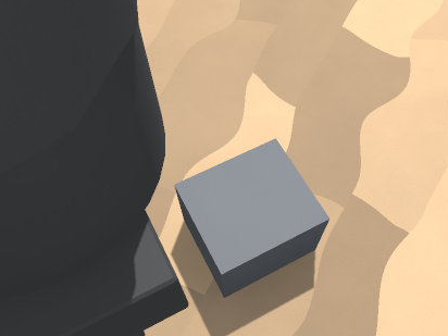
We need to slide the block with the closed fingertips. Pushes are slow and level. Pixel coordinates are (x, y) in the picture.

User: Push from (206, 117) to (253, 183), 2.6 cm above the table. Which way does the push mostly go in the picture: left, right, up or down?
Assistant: down

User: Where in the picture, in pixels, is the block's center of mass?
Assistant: (249, 219)

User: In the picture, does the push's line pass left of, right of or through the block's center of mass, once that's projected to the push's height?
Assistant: Right of it

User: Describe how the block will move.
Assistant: It slides, and turns clockwise by about 10° (seen from above).
